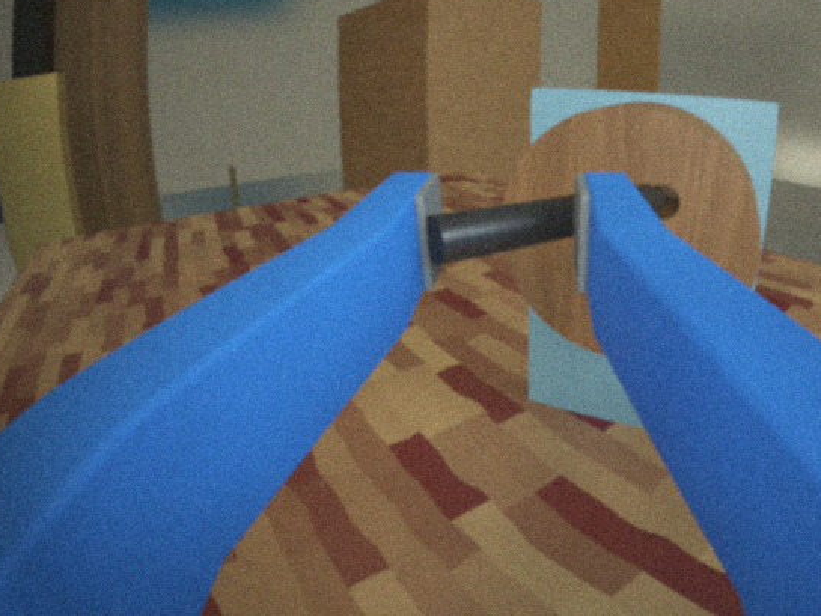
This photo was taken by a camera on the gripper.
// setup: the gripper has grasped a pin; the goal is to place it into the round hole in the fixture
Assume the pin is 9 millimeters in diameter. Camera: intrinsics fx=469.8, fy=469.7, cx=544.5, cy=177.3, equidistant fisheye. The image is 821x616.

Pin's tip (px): [660, 198]
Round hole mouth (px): [662, 202]
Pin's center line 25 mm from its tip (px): [587, 212]
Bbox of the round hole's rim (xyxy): [644, 184, 680, 219]
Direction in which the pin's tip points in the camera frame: [0.80, -0.09, 0.59]
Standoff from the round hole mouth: 2.5 mm
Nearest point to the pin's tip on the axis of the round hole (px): [660, 204]
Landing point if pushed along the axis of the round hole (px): [661, 196]
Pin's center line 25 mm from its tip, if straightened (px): [640, 227]
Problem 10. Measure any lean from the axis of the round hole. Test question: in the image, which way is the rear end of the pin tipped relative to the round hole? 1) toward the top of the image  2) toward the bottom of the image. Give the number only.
1
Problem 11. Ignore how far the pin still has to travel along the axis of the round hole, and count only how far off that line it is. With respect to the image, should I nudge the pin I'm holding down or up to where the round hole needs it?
down
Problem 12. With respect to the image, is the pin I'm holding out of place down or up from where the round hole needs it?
up
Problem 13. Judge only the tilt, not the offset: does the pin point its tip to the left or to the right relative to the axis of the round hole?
Right
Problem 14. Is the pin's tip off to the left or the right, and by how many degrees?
The right, 30°
